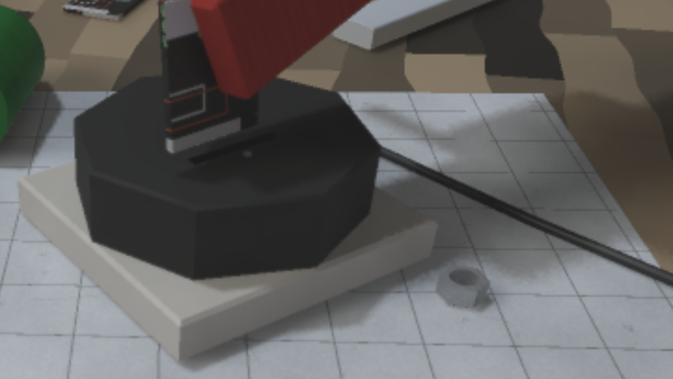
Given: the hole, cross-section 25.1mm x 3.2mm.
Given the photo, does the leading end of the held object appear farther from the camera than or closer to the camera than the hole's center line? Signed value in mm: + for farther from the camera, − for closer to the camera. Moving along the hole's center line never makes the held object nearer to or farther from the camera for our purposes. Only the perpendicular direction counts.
-5.8

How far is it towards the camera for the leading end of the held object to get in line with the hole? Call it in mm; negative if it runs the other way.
-5.8

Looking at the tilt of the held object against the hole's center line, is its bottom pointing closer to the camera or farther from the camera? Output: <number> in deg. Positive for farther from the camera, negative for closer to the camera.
-6

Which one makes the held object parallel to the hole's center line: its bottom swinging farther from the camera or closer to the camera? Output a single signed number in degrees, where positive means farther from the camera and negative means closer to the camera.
6

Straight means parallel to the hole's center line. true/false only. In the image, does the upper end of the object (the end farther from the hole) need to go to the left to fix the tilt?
false

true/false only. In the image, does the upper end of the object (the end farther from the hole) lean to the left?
true
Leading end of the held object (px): [213, 138]
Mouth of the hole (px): [235, 147]
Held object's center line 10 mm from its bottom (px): [211, 94]
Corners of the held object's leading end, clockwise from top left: [167, 151], [252, 122], [258, 124], [173, 154]
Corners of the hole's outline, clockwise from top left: [186, 159], [273, 131], [282, 136], [194, 164]
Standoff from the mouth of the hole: 5.1 mm
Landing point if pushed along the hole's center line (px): [212, 158]
